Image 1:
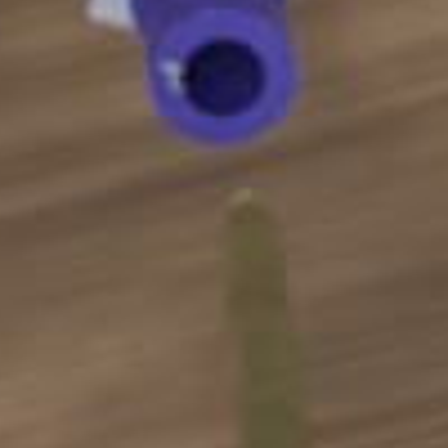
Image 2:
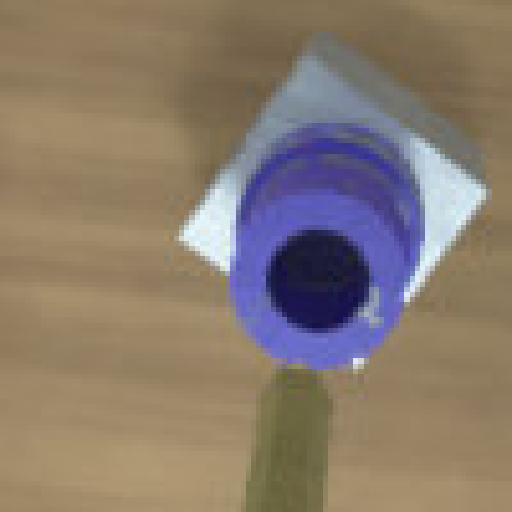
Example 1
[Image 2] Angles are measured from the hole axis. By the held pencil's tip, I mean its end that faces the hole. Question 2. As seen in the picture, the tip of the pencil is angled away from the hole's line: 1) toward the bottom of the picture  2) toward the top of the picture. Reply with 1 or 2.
2
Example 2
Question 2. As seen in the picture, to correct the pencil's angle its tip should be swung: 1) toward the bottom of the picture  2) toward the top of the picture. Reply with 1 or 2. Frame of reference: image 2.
1
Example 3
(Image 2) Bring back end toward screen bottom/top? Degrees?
Toward screen top, 5°
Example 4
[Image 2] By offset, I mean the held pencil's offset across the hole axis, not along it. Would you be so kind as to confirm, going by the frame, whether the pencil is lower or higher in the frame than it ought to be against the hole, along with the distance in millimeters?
Lower, 1.9 mm
